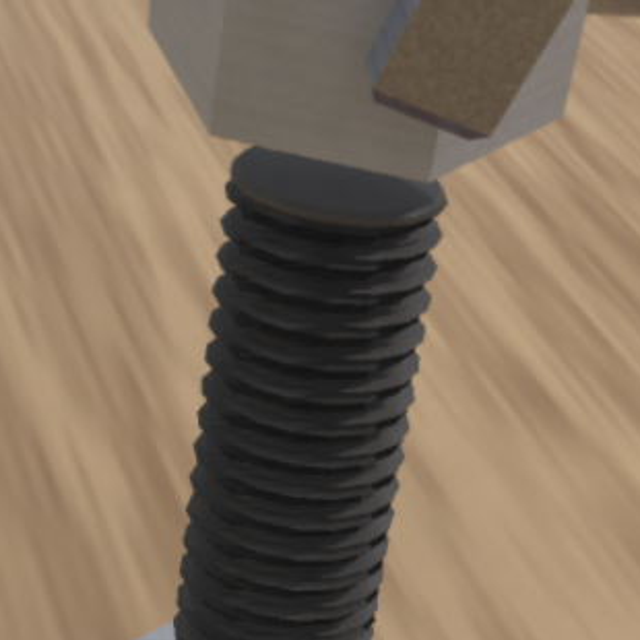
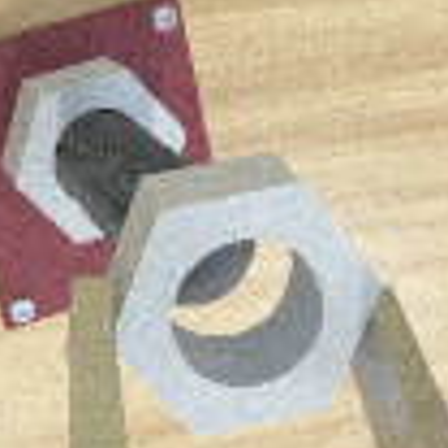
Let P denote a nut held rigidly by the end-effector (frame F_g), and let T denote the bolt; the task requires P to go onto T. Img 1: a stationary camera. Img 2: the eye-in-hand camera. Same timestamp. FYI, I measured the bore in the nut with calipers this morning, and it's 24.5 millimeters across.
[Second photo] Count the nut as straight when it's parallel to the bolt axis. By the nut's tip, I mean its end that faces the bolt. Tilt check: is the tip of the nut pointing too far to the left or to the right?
right
